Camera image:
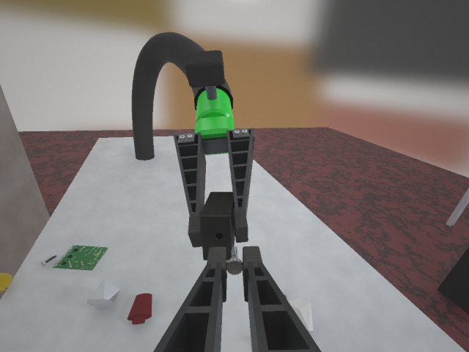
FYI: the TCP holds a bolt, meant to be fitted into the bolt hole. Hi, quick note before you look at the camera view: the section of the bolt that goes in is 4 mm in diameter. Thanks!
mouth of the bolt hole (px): (219, 236)
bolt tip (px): (234, 248)
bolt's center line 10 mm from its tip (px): (234, 258)
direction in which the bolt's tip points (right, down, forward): [-0.01, -0.24, 0.97]
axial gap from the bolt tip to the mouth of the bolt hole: 12.8 mm
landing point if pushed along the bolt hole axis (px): (235, 238)

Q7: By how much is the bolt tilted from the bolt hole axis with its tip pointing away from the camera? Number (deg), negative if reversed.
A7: 2

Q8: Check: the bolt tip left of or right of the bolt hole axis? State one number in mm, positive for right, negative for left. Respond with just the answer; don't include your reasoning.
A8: 11.7

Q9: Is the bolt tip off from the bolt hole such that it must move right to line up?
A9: no
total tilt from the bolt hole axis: 4 degrees
